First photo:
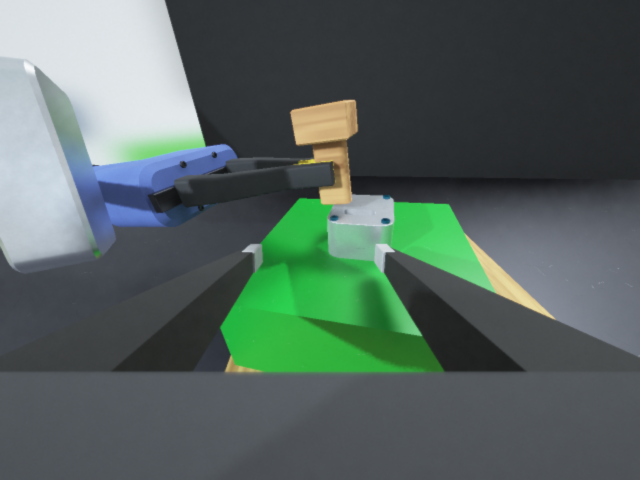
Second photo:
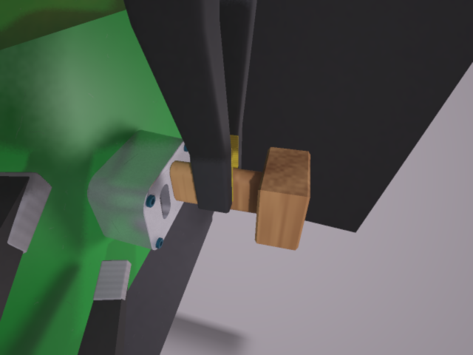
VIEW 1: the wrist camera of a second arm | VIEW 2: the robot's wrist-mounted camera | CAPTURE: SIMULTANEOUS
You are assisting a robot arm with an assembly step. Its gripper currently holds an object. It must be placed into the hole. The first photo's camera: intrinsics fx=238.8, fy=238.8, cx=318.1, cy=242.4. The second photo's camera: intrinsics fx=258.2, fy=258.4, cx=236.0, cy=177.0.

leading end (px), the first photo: (336, 202)
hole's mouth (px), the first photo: (359, 212)
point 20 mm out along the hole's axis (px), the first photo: (360, 184)
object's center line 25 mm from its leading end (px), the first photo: (332, 166)
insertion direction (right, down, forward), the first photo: [0.05, 0.86, 0.51]
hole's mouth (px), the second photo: (165, 202)
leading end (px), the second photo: (175, 180)
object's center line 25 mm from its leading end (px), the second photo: (225, 188)
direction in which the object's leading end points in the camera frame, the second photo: [-0.97, -0.14, 0.18]
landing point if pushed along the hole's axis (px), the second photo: (163, 178)
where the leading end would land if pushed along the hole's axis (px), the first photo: (336, 210)
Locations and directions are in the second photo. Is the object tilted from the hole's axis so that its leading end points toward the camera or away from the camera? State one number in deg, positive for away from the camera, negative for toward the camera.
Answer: 4.1
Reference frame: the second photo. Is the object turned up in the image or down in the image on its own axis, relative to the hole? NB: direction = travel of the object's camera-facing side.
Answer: up
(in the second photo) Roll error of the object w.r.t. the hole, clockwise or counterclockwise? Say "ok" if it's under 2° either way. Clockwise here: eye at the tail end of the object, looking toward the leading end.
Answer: clockwise
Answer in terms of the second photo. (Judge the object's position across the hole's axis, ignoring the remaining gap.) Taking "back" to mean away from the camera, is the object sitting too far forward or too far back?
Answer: too far forward
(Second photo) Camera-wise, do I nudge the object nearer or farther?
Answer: farther
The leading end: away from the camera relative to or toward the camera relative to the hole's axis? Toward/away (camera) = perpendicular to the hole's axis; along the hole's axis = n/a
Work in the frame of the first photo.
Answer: away
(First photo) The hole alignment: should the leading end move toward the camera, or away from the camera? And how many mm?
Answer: 3.2 mm toward
